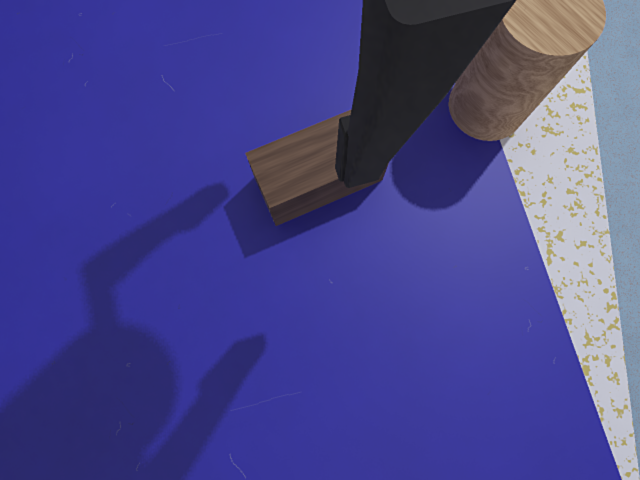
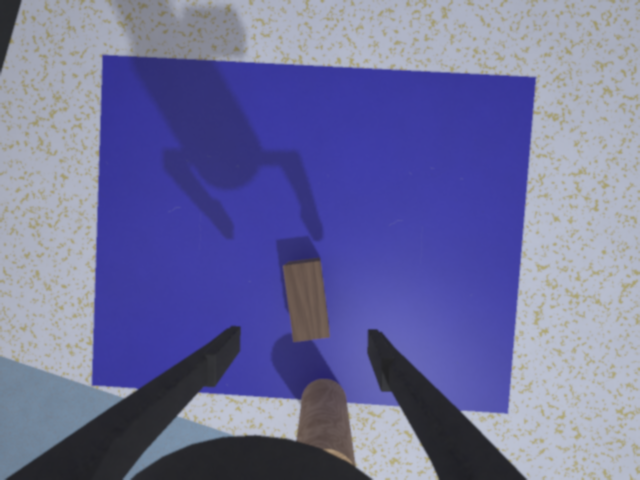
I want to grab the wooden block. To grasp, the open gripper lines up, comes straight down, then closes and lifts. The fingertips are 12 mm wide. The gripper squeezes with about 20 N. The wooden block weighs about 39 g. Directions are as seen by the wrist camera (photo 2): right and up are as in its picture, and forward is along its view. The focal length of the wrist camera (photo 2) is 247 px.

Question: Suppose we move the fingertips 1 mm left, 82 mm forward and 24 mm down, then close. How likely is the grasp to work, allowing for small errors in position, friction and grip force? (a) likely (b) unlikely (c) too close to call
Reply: a
